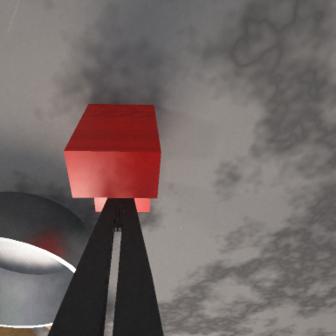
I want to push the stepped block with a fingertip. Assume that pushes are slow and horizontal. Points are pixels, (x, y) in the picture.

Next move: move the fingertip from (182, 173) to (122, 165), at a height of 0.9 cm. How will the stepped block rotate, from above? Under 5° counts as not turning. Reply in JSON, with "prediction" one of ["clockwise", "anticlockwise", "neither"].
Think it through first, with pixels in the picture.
In the picture, it goes mostly left.
The center of mass is at (120, 158). Projected to the push's height, it's at (121, 149).
The push's line passes below the center of mass.
Pushing left, below the center of mass, turns it clockwise.
Answer: {"prediction": "clockwise"}
